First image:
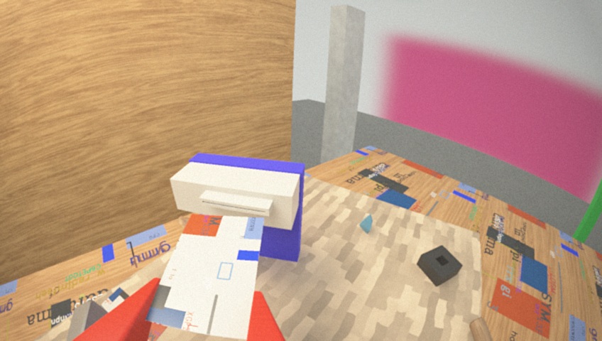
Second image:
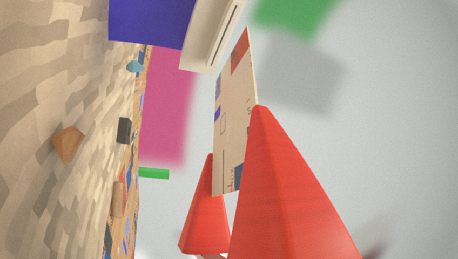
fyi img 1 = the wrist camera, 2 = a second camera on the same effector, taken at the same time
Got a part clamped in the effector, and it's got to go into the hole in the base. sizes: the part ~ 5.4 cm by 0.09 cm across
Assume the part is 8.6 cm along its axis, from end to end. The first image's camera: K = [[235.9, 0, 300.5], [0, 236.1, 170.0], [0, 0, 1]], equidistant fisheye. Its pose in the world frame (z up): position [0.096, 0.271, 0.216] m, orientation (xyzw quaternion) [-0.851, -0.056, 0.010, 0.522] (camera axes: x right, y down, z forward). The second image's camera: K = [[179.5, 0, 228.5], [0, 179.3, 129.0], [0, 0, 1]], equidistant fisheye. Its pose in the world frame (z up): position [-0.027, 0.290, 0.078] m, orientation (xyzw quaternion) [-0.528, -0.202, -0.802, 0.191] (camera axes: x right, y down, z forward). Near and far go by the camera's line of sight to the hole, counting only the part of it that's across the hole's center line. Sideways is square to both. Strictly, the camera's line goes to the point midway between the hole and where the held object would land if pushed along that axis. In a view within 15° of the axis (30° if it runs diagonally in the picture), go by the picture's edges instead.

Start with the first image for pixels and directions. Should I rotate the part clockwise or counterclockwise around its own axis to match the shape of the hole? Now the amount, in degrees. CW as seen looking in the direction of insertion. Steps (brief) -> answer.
Across its leading end, its midline runs from (193, 214) to (262, 218)
Matched to the hole, that would run from (193, 214) to (262, 218)
So it's rolled about 0°
So: 0°

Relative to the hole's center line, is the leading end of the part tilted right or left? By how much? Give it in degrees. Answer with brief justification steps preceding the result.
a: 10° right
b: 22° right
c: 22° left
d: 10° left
Leading end at (226, 216)
50 mm back along its center line: (208, 274)
If it were straight, that would be at (193, 268)
The difference has a component of 15.8 px right
At about 1.8 px/mm, that's 15.8 / 1.8 = 8.8 mm
Its tail end leans asin(8.8 / 50) = 10° that way, so its leading end points left
So: d

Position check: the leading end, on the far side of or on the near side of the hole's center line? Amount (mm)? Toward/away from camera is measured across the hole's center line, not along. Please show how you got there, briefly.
The first image: leading end at (226, 216), hole at (232, 207)
The second image: leading end at (229, 56), hole at (222, 37)
Let g be the gap along the axis, d the offset away from the first image's camera, and s the offset to the right in the first image
s ≈ 0.4 mm
In the first image it looks 7.9 mm out along the axis: 0.69 g + 0.72 d = 7.9
In the second image it looks 13.5 mm out along the axis: 0.45 g - 0.8 d + 0.41 s = 13.5
Solving: g = 18.2 mm, d = -6.4 mm
So: 6.4 mm to the near side
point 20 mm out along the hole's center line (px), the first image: (221, 222)
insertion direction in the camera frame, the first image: [0.15, -0.44, 0.88]
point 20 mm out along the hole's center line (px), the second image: (224, 51)
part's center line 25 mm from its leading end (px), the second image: (229, 83)
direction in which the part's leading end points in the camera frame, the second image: [0.00, -0.90, 0.44]
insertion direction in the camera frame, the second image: [-0.11, -0.82, 0.56]
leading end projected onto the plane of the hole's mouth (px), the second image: (227, 43)
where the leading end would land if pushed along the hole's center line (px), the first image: (236, 202)

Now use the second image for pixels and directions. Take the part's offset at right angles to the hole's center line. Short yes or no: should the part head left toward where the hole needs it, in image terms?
Yes

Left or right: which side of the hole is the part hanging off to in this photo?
right

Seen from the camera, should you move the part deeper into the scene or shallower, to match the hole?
Shallower
